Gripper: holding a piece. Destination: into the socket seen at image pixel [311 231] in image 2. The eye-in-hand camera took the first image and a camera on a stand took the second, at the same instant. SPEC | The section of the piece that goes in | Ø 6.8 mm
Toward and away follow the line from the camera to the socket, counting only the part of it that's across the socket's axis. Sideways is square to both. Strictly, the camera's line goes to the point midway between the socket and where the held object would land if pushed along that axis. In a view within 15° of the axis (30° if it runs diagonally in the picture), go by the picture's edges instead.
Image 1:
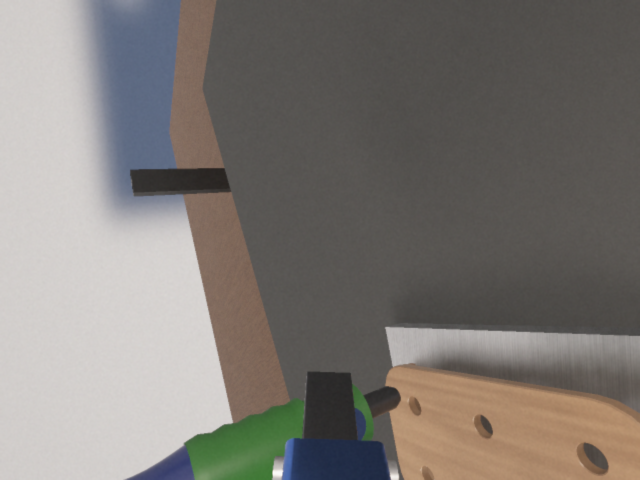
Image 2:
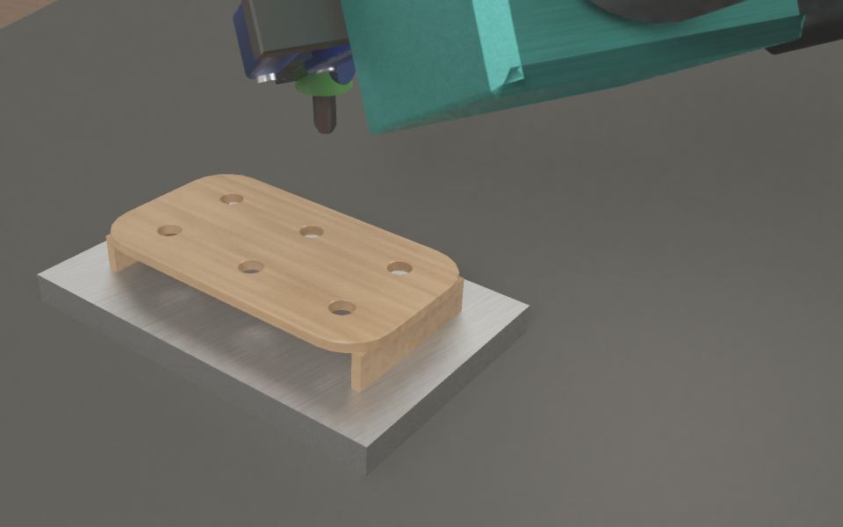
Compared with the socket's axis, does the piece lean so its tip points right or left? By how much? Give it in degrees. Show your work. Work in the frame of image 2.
Tip at [325, 130]
10 mm back along its center line: [324, 99]
If it were straight, that would be at [325, 99]
The difference has a component of 1.2 px left
At about 3.44 px/mm, that's 1.2 / 3.44 = 0.3 mm
Its back end leans asin(0.3 / 10) = 2° that way, so its tip points right
Answer: 2° right

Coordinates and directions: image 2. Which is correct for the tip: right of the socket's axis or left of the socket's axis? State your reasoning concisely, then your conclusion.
Tip at [325, 130], socket at [311, 231]
Gap along the axis ≈ 25.0 mm
Pushed straight in, it lands at [325, 204]
Its miss has a component of 14.3 px right
Scale that way ≈ 3.31 px/mm
Offset = 14.3 / 3.31 = 4.3 mm
Answer: right

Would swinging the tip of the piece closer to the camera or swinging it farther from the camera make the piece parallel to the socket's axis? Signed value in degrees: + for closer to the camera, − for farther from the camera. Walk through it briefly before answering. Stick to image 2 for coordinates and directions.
Tip at [325, 130]
10 mm back along its center line: [324, 99]
If it were straight, that would be at [325, 99]
The difference has a component of 0.4 px closer to the camera
At about 1.31 px/mm, that's 0.4 / 1.31 = 0.3 mm
Its back end leans asin(0.3 / 10) = 2° that way, so its tip points farther from the camera
Answer: +2

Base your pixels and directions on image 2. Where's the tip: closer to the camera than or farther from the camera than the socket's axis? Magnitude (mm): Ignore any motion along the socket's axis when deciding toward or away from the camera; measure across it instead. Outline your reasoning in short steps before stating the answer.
Image 2: tip at [325, 130], socket at [311, 231]
Image 1: tip at [395, 394], socket at [482, 426]
Let g be the gap along the axis, d the offset away from image 2's camera, and s the offset to the right in image 2
s ≈ 4.3 mm
In image 2 it looks 29.9 mm out along the axis: 0.87 g + 0.49 d = 29.9
In image 1 it looks -17.0 mm across the axis (down is positive): -0.98 d - 0.19 s = -17.0
Solving: g = 25.1 mm, d = 16.5 mm
Answer: 16.5 mm farther
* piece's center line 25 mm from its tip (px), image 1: [324, 425]
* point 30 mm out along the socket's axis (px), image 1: [408, 461]
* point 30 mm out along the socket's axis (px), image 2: [310, 138]
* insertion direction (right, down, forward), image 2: [-0.05, 0.85, 0.52]
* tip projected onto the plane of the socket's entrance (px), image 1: [454, 373]

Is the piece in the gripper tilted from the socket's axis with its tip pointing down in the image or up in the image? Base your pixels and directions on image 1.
up

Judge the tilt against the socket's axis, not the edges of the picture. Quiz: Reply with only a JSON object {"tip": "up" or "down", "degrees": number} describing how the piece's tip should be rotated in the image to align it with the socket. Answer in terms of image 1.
{"tip": "down", "degrees": 2}
